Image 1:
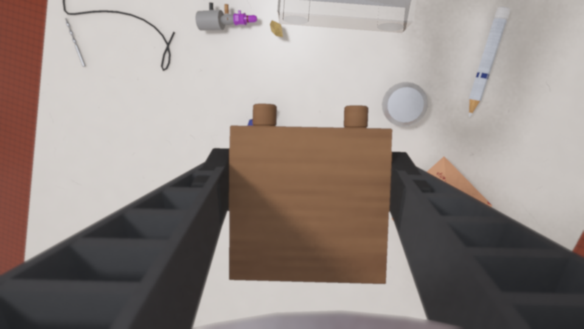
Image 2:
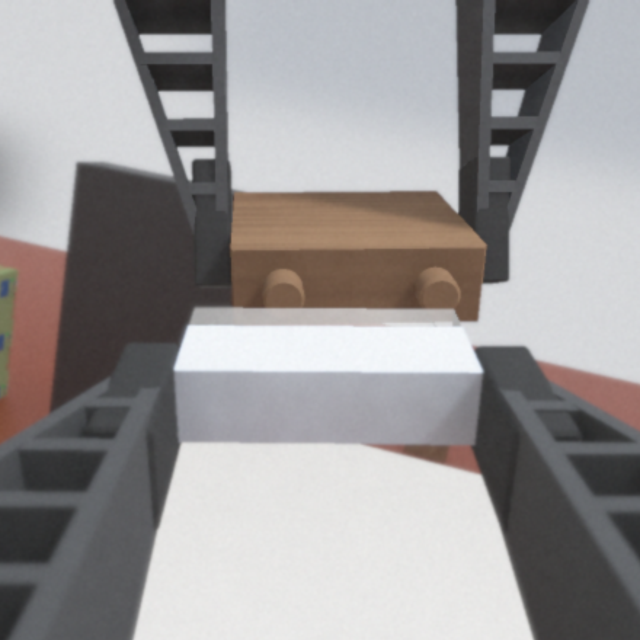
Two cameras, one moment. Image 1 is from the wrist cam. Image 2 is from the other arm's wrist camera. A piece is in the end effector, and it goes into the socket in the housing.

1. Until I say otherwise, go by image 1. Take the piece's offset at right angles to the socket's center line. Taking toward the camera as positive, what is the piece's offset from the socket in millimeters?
-1.7 mm
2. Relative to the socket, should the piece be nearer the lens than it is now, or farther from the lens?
Nearer
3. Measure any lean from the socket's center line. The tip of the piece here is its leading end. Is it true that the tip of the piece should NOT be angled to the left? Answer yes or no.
yes
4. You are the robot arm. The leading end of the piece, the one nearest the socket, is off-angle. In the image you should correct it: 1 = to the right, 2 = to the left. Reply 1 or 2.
1
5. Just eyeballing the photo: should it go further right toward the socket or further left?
It should go further right.
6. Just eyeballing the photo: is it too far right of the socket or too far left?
It's too far left.
